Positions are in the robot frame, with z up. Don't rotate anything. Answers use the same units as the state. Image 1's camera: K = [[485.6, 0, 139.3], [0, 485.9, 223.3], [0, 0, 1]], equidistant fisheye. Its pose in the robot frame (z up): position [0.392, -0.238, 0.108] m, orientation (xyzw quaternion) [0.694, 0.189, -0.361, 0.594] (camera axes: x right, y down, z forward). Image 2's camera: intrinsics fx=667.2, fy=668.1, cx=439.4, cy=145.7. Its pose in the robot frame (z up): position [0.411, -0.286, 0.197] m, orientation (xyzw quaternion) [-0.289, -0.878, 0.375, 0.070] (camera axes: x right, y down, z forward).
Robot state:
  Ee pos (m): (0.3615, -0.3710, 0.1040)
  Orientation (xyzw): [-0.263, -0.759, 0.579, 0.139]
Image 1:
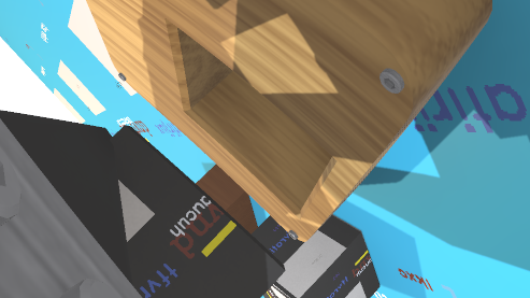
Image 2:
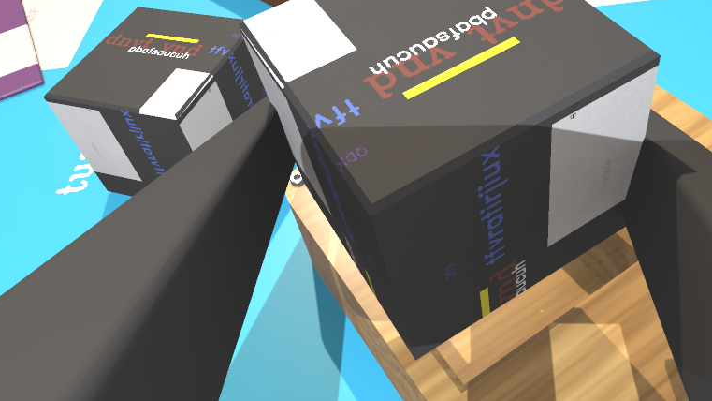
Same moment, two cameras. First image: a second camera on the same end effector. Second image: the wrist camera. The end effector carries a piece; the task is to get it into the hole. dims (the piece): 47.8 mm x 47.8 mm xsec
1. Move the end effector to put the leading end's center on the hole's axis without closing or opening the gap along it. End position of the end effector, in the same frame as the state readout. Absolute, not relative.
(0.3497, -0.3781, 0.1040)

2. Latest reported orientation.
[-0.263, -0.759, 0.579, 0.139]

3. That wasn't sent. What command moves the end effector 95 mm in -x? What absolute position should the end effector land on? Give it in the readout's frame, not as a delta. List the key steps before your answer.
Now at (0.3615, -0.3710, 0.1040)
Move by (-0.0950, 0.0000, 0.0000)
x: 0.3615 - 0.0950 = 0.2665
y: -0.3710 + 0.0000 = -0.3710
z: 0.1040 + 0.0000 = 0.1040
Final answer: (0.2665, -0.3710, 0.1040)
